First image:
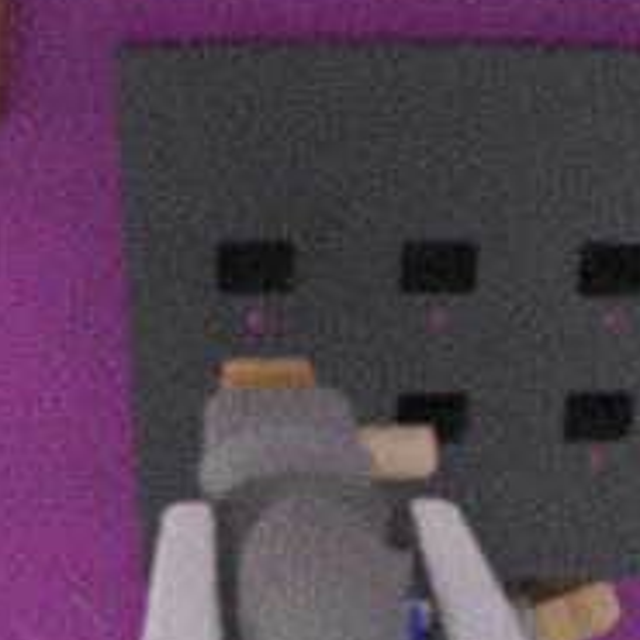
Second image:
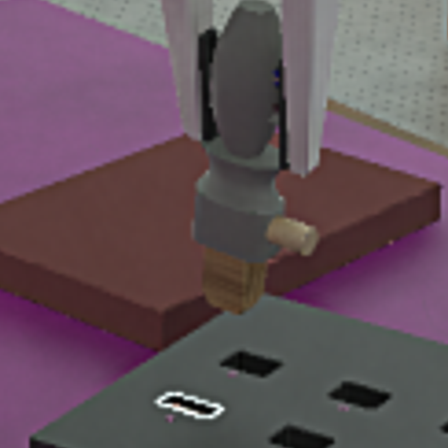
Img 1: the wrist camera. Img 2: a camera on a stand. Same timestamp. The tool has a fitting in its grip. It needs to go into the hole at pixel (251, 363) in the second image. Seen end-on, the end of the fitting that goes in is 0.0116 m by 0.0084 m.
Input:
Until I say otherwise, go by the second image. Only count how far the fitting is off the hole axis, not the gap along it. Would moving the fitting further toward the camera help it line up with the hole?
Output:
No
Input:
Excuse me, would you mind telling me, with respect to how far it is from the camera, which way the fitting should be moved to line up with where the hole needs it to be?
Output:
Farther from the camera
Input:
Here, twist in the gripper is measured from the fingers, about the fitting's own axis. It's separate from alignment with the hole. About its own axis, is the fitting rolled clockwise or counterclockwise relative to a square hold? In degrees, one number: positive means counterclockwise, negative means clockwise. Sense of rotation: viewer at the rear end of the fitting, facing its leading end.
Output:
0
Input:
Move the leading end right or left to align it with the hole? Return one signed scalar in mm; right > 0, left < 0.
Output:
5
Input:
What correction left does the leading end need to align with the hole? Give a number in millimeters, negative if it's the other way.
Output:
-5
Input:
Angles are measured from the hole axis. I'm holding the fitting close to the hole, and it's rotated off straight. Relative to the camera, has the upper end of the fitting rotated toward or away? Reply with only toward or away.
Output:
toward
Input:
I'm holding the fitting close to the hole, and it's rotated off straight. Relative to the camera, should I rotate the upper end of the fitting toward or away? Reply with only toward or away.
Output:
away
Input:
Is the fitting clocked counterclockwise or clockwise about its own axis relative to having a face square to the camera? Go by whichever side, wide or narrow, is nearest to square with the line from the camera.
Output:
Clockwise
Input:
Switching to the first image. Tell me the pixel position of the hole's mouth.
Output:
(255, 270)
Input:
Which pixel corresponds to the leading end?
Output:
(263, 379)
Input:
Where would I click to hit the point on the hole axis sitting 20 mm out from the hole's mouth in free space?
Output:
(257, 312)
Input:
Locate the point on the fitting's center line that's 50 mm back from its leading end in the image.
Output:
(317, 591)
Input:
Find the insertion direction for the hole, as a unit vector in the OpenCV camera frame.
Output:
[0.11, -0.42, 0.90]
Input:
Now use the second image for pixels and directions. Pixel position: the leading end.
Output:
(231, 304)
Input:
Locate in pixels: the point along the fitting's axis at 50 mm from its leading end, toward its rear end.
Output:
(249, 91)
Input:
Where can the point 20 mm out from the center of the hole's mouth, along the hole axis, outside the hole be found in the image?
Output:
(253, 279)
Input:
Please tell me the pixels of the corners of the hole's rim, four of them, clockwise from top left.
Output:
(218, 363), (239, 349), (284, 362), (263, 377)
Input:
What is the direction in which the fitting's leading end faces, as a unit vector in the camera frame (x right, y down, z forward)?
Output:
[-0.10, 0.92, 0.38]
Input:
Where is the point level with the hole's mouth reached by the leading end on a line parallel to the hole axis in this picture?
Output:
(229, 381)
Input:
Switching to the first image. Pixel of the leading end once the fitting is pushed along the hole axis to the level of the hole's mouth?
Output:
(261, 334)
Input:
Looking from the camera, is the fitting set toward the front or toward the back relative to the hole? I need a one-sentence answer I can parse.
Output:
It is set toward the back.
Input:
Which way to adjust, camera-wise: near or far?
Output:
Near.
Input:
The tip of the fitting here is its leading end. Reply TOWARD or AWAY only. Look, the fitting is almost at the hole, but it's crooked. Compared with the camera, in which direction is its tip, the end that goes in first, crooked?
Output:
TOWARD
